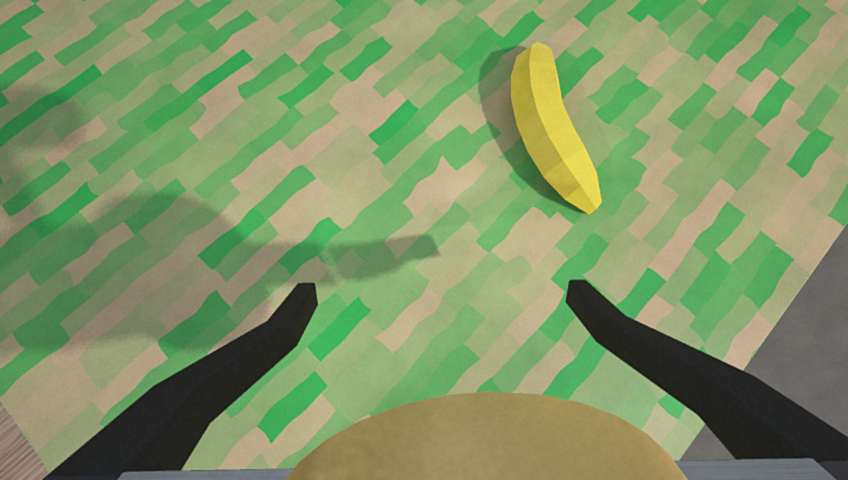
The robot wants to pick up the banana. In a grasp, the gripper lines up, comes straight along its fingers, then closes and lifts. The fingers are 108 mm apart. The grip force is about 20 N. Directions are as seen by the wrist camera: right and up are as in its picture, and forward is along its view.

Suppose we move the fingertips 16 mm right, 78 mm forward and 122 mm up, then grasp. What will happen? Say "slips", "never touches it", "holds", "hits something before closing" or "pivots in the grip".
hits something before closing
